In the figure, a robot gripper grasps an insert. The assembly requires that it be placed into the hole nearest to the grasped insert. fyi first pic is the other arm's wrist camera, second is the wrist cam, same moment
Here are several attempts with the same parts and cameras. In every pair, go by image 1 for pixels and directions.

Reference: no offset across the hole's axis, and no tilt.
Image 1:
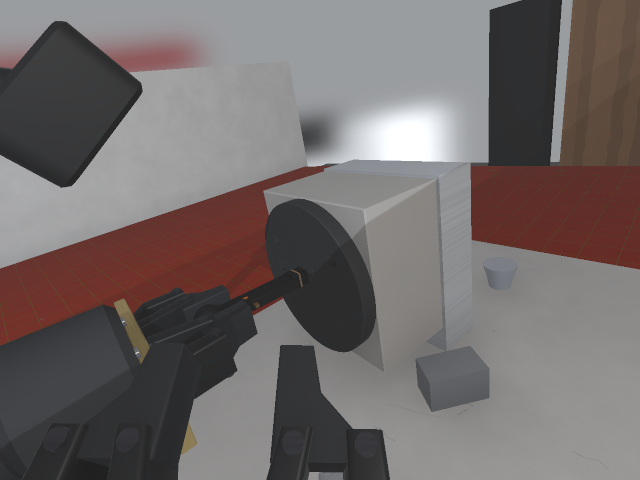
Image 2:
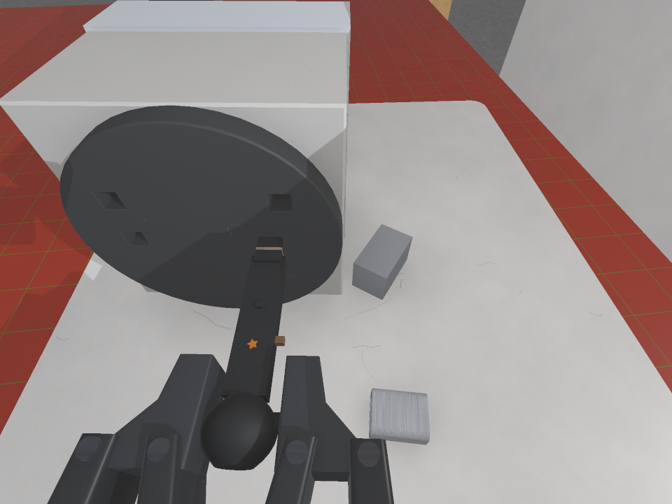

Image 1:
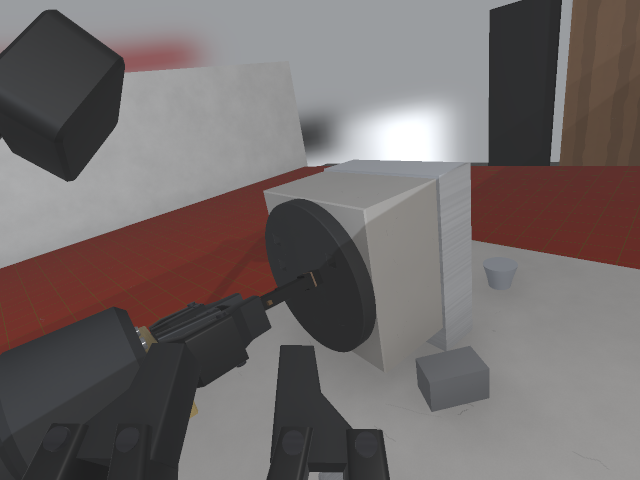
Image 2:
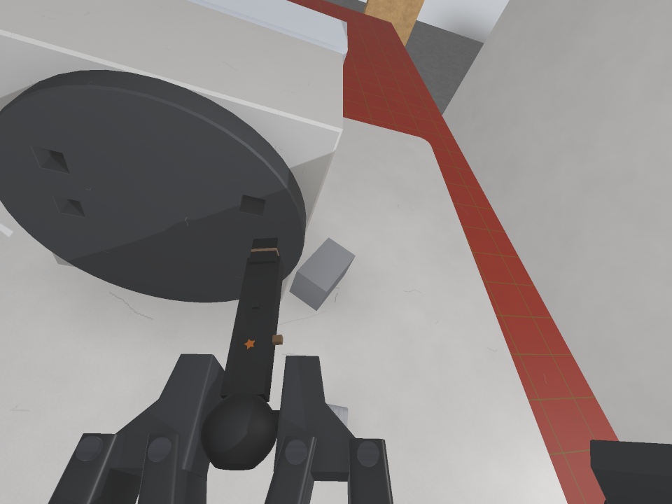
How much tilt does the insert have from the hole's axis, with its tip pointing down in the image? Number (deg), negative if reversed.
1
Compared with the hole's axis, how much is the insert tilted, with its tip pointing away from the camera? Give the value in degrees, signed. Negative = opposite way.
1
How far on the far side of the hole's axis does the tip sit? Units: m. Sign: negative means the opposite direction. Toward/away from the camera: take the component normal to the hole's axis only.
-0.008
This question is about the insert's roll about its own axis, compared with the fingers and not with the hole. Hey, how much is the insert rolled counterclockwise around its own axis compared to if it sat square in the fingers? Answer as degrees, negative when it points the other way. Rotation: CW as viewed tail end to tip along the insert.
4
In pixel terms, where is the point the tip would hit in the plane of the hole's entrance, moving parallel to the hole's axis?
(340, 264)
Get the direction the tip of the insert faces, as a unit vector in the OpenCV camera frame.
[0.77, -0.33, 0.54]

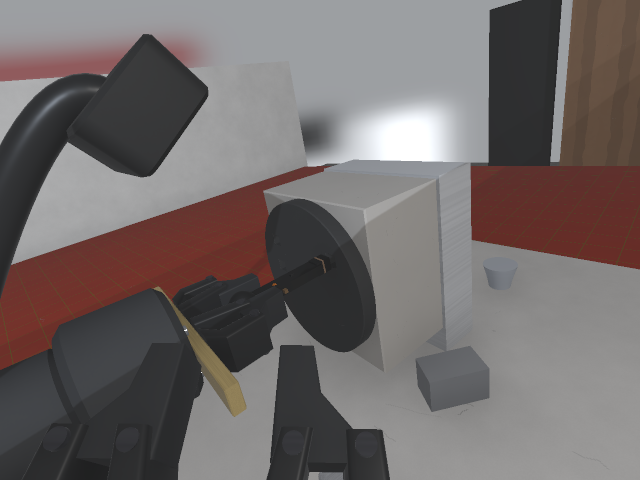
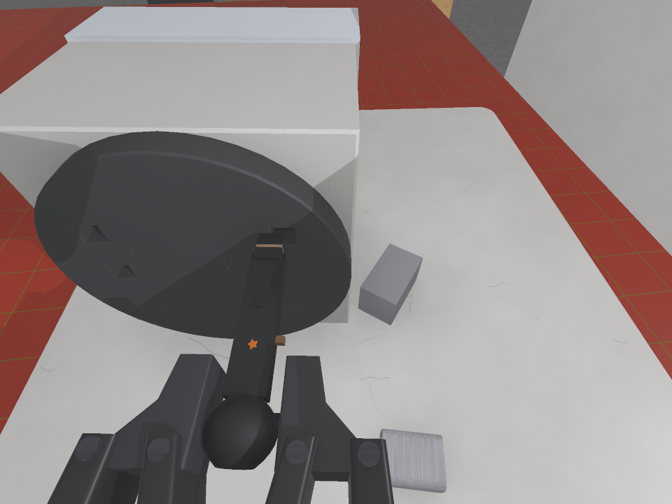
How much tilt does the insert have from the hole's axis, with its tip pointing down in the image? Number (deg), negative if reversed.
-2
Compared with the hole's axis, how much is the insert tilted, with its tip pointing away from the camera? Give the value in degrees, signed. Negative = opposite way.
-2
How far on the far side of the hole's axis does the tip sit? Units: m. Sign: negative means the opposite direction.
0.003
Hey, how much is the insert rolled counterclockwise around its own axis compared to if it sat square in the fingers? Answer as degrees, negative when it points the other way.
0
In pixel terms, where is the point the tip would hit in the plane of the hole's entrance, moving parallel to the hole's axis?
(328, 260)
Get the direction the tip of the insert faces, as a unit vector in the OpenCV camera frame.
[0.77, -0.39, 0.50]

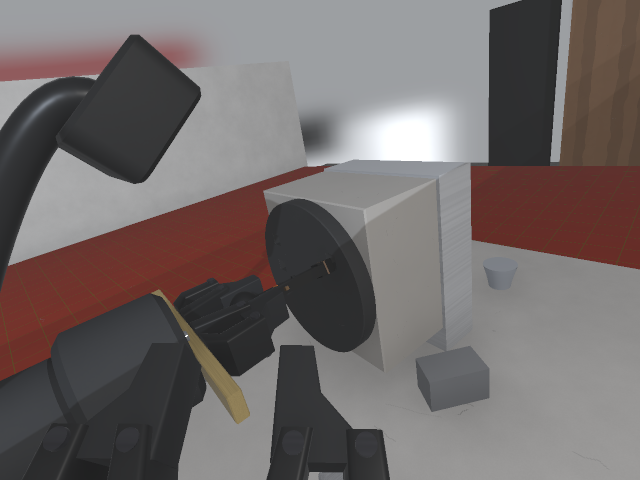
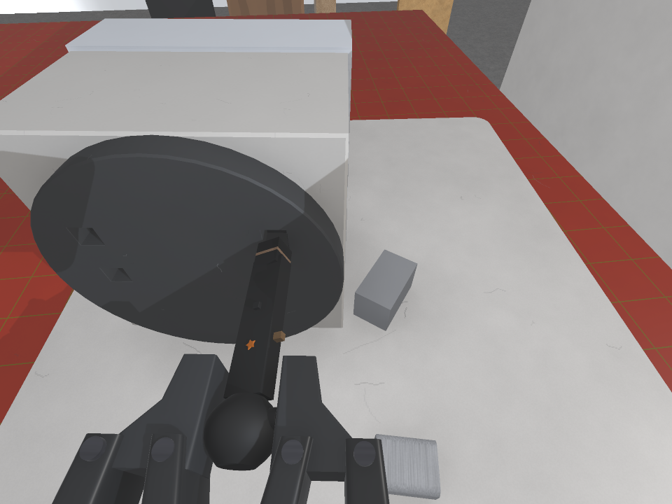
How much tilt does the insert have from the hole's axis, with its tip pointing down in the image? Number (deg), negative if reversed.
0
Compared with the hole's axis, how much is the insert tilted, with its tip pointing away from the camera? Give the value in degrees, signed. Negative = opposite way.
0
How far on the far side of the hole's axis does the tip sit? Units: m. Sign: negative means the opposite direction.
0.001
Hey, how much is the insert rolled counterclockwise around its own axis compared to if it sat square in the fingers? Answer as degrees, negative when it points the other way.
25
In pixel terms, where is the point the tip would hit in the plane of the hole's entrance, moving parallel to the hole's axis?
(331, 263)
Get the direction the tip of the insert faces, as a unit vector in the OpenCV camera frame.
[0.78, -0.35, 0.52]
